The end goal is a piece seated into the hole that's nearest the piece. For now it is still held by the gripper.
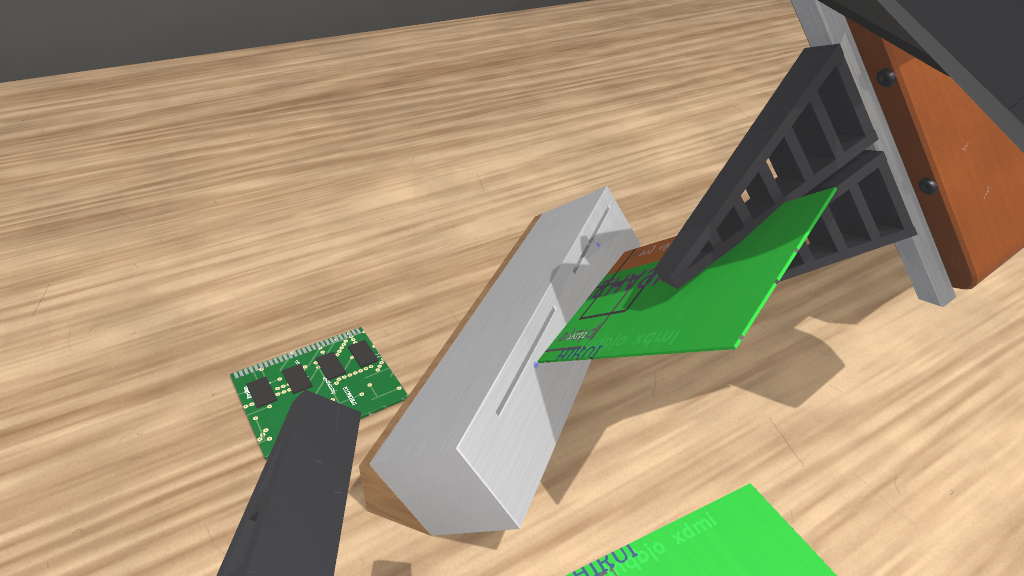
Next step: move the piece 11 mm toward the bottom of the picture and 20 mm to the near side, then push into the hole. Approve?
Not yet. Tilt the piece's tail end 3.9 deg toward the top of the picture and 26.2 deg to the far side, pivoting on its tip. Twist it 2.7 deg clockwise, as seen from its tail end. Then make that move, and guide it straight in.
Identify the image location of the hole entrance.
[529, 355]
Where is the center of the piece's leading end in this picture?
[583, 304]
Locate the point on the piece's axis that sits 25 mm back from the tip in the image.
[627, 295]
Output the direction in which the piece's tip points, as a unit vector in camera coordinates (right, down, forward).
[-0.45, 0.14, 0.88]
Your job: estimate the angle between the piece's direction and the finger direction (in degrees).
66.7 deg
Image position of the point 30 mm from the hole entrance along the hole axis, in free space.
[606, 334]
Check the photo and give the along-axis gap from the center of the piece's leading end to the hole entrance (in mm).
14 mm
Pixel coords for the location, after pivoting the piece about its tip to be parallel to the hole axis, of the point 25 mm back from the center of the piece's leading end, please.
[647, 284]
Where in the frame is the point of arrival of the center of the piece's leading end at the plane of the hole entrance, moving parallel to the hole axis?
[551, 314]
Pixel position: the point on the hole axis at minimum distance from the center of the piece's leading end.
[563, 346]
